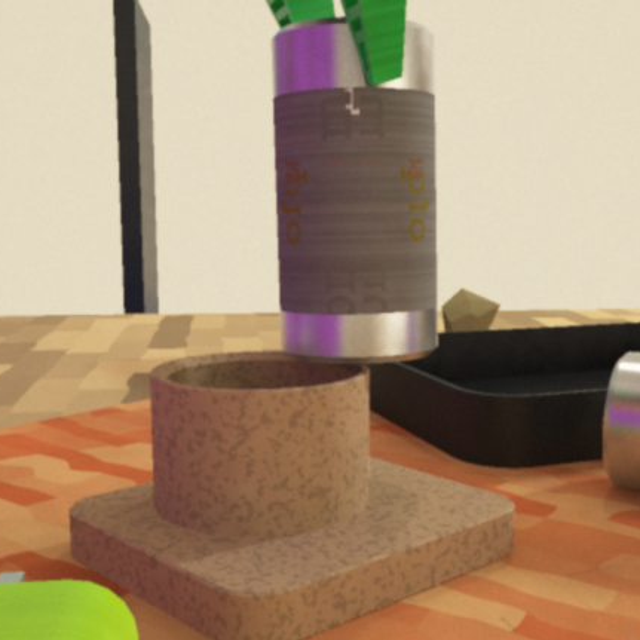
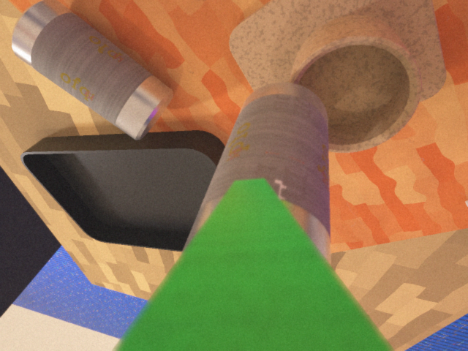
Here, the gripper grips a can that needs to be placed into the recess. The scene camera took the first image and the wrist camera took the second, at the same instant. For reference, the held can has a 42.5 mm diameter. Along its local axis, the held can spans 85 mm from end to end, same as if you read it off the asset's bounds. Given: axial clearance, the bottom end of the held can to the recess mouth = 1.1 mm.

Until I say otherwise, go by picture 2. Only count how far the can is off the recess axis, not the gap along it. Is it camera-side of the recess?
No.
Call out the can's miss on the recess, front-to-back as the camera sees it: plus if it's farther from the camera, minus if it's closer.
+9.3 mm
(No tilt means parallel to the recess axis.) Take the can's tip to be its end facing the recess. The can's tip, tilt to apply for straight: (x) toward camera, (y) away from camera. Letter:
y
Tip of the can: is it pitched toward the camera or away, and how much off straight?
Toward, 3°
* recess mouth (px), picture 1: (261, 368)
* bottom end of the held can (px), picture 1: (359, 353)
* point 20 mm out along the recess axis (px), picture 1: (260, 290)
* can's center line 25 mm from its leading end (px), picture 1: (357, 261)
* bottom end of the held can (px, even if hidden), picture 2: (282, 121)
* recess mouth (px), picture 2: (348, 103)
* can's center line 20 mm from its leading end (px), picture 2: (277, 146)
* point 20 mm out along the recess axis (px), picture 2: (350, 127)
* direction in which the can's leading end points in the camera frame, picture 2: [0.23, -0.69, 0.69]
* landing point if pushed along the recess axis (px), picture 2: (282, 120)
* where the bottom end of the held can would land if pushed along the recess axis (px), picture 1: (359, 357)
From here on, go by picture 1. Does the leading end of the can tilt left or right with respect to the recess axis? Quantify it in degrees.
1 deg right
